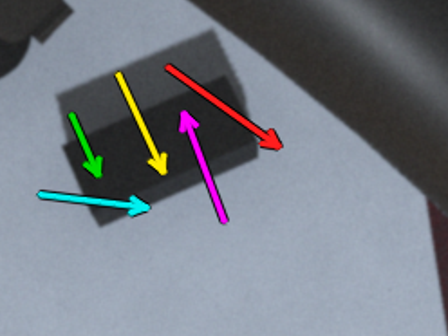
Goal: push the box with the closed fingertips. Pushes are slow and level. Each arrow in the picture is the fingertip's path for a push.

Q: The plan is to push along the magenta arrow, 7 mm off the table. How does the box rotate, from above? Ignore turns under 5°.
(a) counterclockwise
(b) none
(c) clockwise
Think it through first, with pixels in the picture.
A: The push goes from (224, 220) to (184, 114).
In the picture, it goes mostly up.
The center of mass is at (162, 152). Projected to the push's height, it's at (163, 157).
The push's line passes right of the center of mass.
Pushing up, right of the center of mass, turns it counterclockwise.
Answer: a
